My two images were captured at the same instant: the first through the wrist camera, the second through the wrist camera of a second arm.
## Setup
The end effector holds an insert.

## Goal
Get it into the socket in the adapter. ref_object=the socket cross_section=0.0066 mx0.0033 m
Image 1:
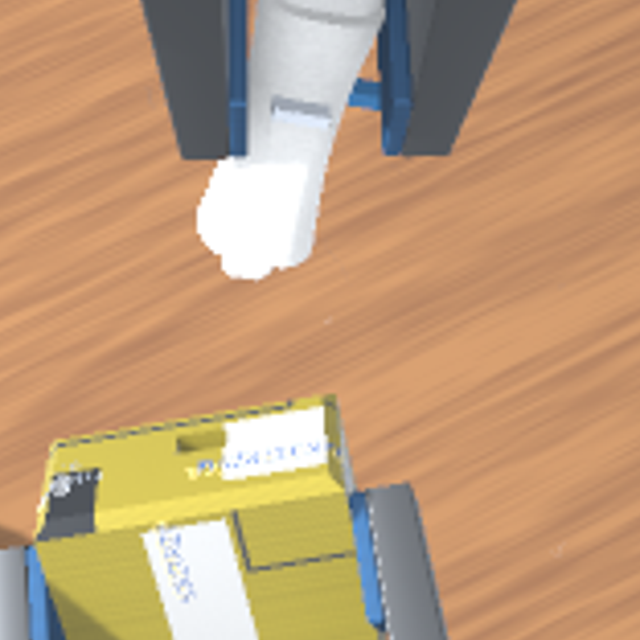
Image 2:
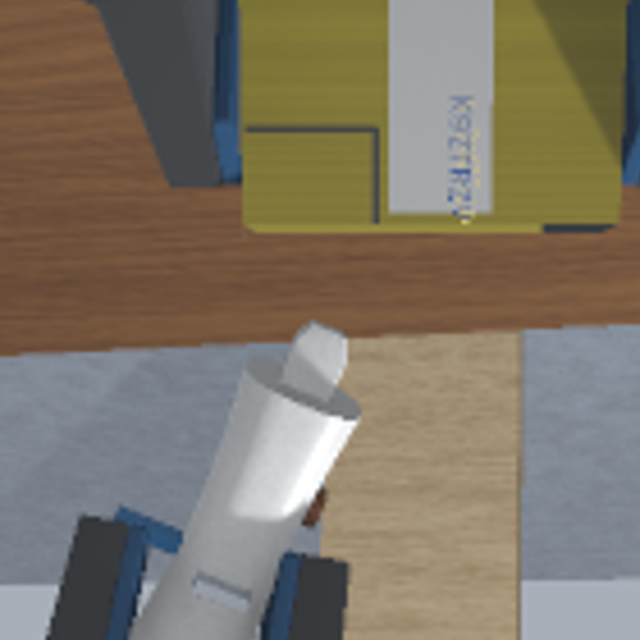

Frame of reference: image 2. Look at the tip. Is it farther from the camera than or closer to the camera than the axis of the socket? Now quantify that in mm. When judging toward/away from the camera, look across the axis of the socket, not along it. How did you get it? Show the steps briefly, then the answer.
Image 2: tip at [329, 328], socket at [410, 205]
Image 1: tip at [243, 272], socket at [201, 441]
Let g be the gap along the axis, d the offset away from image 2's camera, and s the offset to the right in image 2
s ≈ -8.8 mm
In image 2 it looks 13.9 mm out along the axis: 0.95 g - 0.31 d - 0.01 s = 13.9
In image 1 it looks 17.8 mm out along the axis: 0.77 g + 0.62 d + 0.13 s = 17.8
Solving: g = 17.4 mm, d = 8.9 mm
=> 8.9 mm farther

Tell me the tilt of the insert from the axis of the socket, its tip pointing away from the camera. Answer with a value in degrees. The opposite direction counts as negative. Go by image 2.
+9

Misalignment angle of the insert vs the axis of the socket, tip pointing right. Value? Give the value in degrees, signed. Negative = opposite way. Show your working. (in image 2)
Tip at [329, 328]
30 mm back along its center line: [224, 567]
If it were straight, that would be at [330, 571]
The difference has a component of 103.4 px left
At about 8.68 px/mm, that's 103.4 / 8.68 = 11.9 mm
Its back end leans asin(11.9 / 30) = 23° that way, so its tip points right
=> +23
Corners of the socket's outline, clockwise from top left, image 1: [176, 436], [228, 427], [227, 445], [175, 454]
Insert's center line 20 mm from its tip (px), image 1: [279, 146]
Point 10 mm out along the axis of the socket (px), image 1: [184, 377]
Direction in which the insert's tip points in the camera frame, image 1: [-0.23, 0.83, 0.51]
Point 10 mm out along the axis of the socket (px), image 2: [409, 295]
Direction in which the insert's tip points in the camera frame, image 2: [0.40, -0.92, -0.06]
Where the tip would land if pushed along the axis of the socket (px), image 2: [329, 180]
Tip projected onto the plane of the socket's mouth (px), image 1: [270, 383]

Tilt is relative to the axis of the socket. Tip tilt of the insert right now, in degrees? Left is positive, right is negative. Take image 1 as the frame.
+22°

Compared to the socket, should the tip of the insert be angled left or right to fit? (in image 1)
Right.

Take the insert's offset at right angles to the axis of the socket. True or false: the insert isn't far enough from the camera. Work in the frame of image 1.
False

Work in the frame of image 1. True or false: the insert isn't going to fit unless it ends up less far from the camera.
True
